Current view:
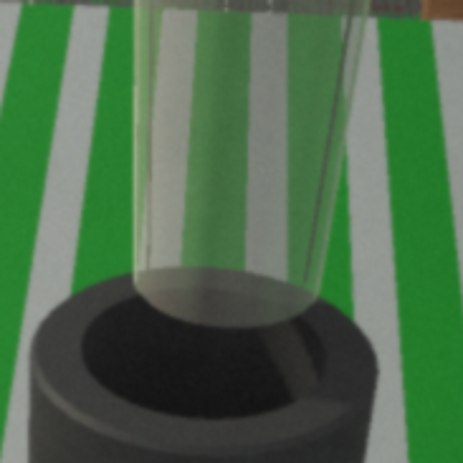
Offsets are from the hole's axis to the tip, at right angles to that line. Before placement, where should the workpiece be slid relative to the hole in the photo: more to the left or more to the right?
It should be slid more to the left.
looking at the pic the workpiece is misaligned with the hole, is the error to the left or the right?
to the right
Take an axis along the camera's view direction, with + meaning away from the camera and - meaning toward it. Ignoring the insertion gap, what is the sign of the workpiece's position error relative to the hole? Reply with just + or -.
+
